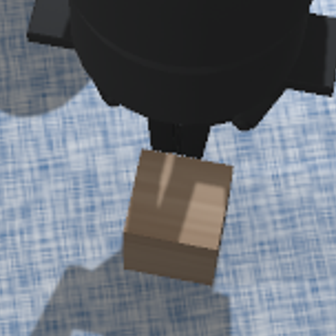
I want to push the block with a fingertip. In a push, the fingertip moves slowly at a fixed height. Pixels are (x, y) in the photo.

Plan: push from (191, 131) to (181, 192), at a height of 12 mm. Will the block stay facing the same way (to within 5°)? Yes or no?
Yes
